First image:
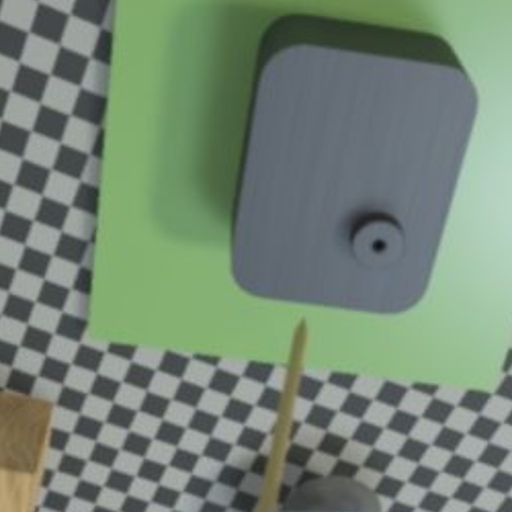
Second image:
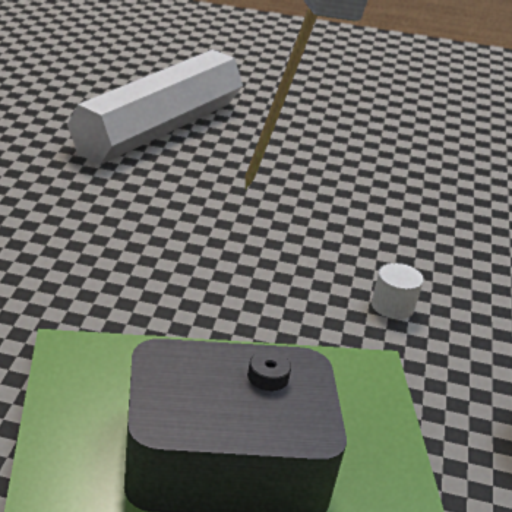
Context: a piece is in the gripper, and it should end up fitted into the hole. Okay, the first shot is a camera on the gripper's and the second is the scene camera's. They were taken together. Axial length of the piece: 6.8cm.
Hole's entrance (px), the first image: x=378, y=246
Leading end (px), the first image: x=303, y=318
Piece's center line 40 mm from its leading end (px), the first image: x=273, y=476
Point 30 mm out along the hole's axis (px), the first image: x=392, y=303
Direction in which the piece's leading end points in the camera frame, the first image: [0.18, -0.66, 0.73]
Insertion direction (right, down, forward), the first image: [0.02, -0.55, 0.83]
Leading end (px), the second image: x=245, y=189
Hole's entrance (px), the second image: x=270, y=363
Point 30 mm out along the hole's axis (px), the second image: x=284, y=289
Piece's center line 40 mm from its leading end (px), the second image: x=299, y=47
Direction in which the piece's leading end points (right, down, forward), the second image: [-0.21, 0.65, 0.73]
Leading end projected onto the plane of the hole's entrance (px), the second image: x=212, y=417
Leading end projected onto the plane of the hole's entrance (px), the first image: x=287, y=157
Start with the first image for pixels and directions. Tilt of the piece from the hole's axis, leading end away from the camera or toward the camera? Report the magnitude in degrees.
Toward, 6 degrees
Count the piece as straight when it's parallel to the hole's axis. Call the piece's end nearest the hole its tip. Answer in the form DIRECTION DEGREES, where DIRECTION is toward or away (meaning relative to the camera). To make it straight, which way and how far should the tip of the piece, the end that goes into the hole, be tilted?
away 6
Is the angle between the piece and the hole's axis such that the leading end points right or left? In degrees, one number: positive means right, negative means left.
11
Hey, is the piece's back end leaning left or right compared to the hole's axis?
Left
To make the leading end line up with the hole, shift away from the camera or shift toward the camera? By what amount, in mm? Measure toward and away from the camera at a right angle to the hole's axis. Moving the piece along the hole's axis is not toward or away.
Away, 28.4 mm
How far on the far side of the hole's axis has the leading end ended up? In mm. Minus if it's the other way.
-28.4
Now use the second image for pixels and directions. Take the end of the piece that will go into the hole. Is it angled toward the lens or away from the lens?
Away from the lens
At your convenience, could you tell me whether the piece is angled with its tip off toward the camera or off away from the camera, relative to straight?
Away
